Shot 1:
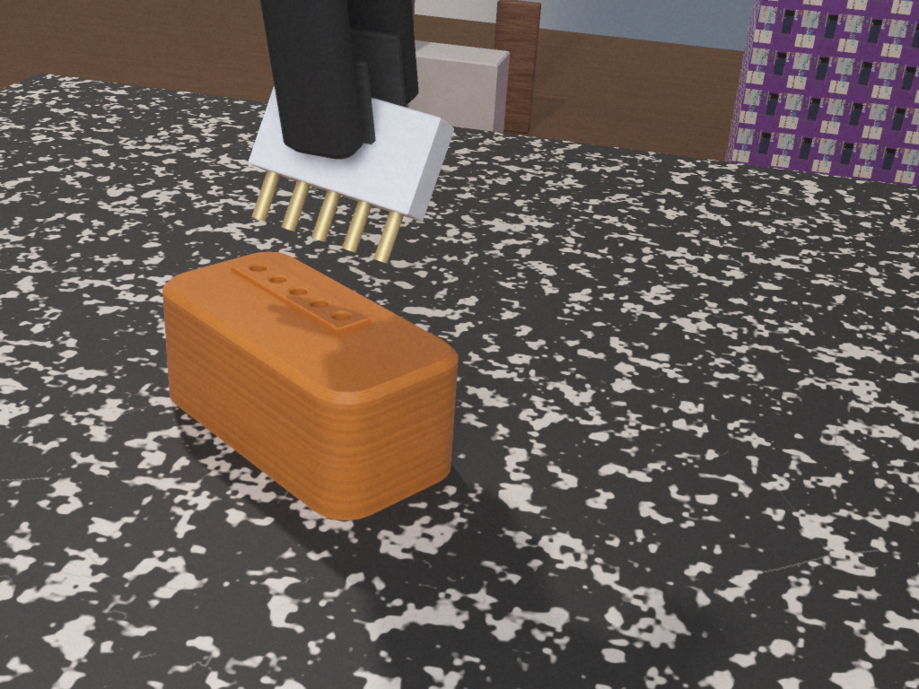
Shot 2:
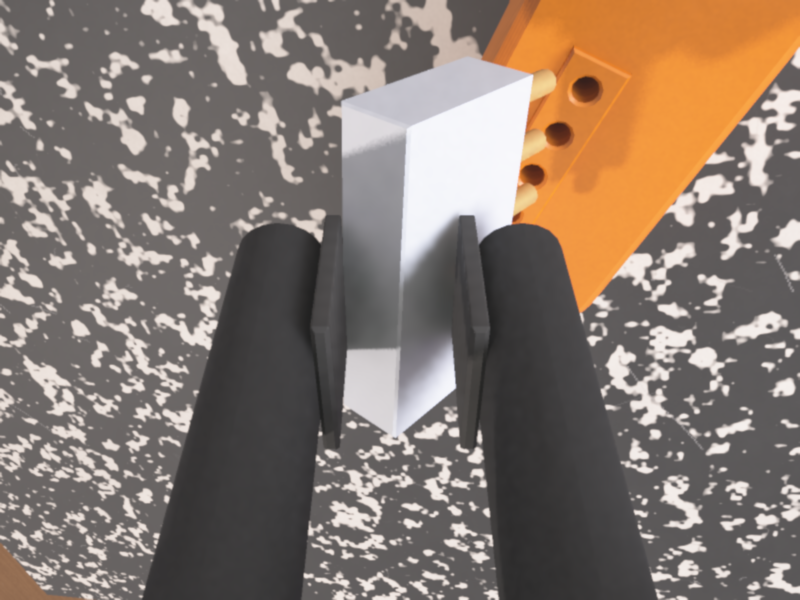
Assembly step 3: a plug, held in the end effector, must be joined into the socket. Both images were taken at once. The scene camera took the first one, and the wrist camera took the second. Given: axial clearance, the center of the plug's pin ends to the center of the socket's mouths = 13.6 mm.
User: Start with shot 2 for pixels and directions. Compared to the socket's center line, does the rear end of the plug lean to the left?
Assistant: Yes
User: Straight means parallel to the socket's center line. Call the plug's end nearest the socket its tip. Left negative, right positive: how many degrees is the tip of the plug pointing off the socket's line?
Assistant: 29°
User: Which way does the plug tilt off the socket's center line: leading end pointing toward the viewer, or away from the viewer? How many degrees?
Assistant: Away, 5°
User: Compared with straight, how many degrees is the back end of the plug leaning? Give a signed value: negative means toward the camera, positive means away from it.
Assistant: -5°
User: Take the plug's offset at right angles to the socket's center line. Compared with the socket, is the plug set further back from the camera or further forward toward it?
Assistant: Further forward
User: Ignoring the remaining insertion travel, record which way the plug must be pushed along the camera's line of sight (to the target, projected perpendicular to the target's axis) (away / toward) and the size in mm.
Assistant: Away, 5 mm
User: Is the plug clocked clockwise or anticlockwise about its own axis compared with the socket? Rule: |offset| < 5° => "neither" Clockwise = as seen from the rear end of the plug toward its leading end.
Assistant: Anticlockwise
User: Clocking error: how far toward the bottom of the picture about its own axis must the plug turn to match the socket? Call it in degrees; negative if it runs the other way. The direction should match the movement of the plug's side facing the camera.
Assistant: 22
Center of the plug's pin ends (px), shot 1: (318, 239)
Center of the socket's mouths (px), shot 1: (298, 290)
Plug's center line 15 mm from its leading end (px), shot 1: (339, 175)
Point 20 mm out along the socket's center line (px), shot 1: (298, 208)
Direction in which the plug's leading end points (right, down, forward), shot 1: [-0.33, 0.94, 0.04]
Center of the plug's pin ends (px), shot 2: (527, 193)
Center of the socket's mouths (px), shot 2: (531, 176)
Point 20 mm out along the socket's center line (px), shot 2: (522, 248)
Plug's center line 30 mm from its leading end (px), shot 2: (387, 279)
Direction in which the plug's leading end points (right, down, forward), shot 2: [0.65, -0.42, 0.64]
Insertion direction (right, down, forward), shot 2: [0.20, -0.62, 0.76]
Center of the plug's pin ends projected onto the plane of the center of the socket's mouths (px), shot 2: (533, 148)
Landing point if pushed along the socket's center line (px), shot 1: (317, 295)
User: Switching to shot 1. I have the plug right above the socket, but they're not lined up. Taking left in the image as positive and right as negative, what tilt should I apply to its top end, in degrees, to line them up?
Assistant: 19°
